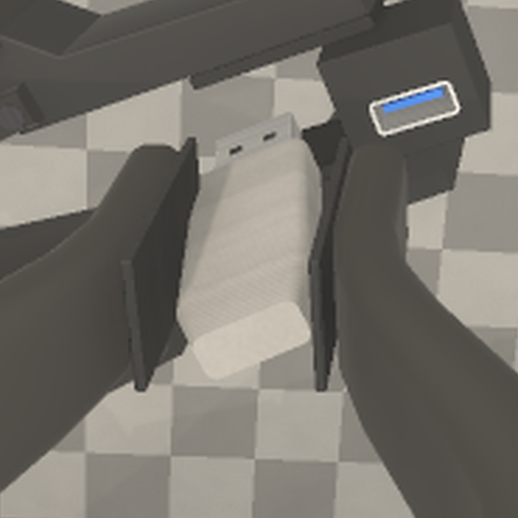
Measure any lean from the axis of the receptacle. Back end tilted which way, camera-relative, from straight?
Toward the camera.
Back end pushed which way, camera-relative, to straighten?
Away from the camera.
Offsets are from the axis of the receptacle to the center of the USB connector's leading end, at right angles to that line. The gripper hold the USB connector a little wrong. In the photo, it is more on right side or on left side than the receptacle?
Left side
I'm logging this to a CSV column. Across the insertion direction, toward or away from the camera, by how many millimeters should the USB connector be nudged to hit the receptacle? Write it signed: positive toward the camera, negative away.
10
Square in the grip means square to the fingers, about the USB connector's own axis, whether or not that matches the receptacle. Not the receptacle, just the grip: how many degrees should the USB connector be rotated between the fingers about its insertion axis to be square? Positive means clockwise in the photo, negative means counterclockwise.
19°
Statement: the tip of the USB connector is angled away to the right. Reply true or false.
false
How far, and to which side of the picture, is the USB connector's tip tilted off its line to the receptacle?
10° to the left
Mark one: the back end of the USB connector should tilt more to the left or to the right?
left
